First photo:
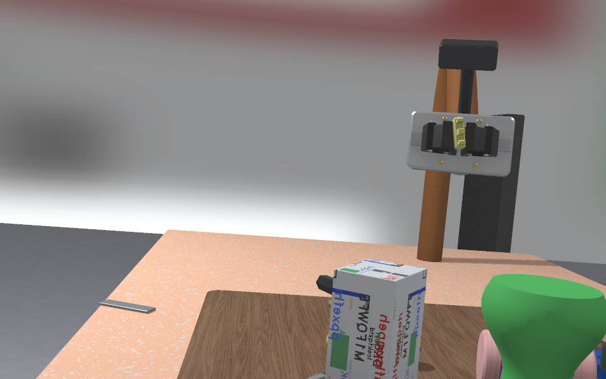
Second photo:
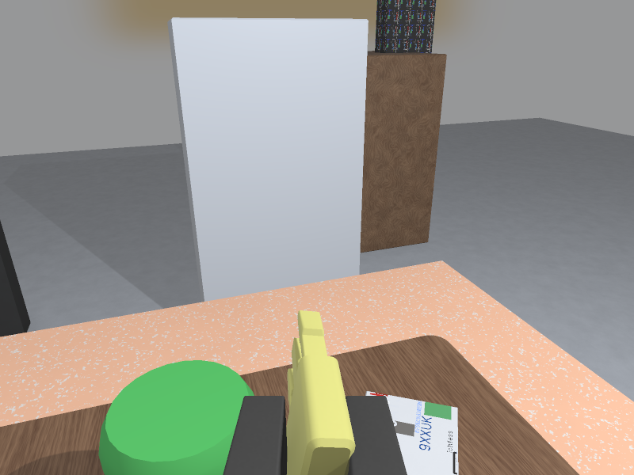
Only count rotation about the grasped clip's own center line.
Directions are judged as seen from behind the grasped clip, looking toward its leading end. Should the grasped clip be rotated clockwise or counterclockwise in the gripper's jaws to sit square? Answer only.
Counterclockwise

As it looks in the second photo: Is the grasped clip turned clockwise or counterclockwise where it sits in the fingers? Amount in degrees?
9.5° clockwise

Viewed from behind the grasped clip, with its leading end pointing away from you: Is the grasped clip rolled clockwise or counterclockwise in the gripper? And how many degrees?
9.5° clockwise

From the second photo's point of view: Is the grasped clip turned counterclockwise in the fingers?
No
